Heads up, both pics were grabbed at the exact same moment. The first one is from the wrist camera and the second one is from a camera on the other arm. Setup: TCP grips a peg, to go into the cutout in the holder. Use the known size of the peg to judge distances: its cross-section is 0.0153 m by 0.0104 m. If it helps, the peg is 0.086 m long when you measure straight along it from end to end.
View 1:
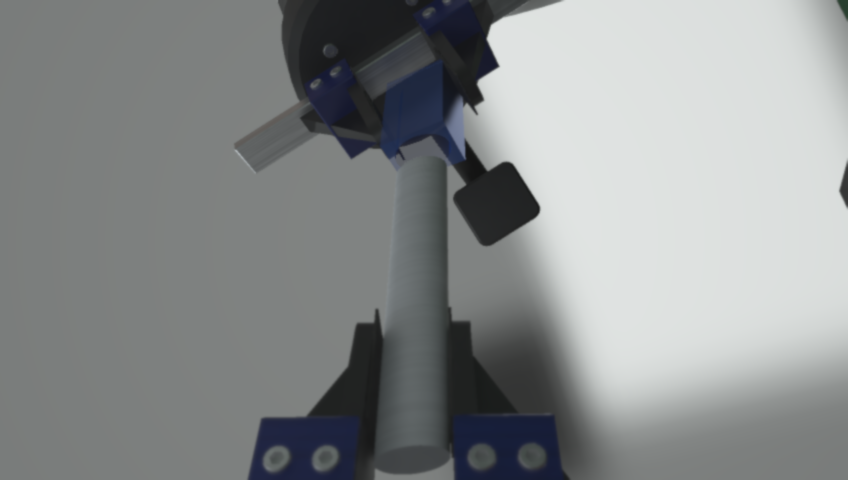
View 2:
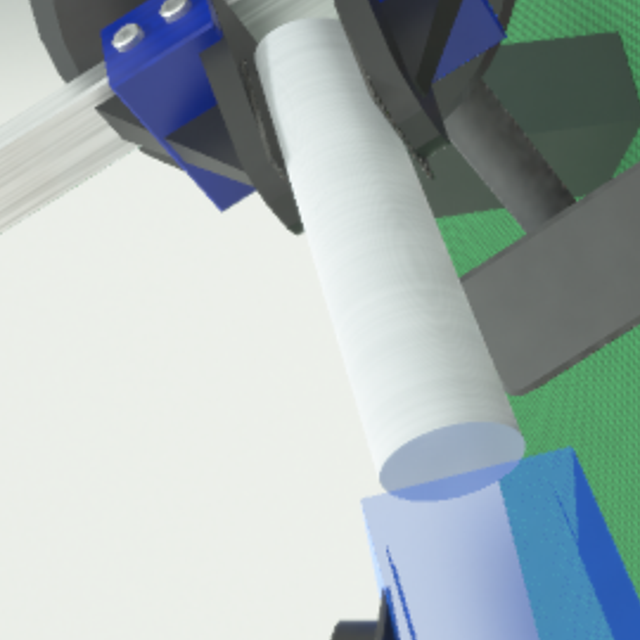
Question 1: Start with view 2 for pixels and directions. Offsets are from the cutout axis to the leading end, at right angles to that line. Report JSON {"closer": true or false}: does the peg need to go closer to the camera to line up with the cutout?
{"closer": true}

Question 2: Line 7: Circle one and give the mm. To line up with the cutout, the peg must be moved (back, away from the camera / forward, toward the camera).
Forward, toward the camera, 1 mm

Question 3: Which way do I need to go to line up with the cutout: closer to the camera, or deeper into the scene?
Closer to the camera.
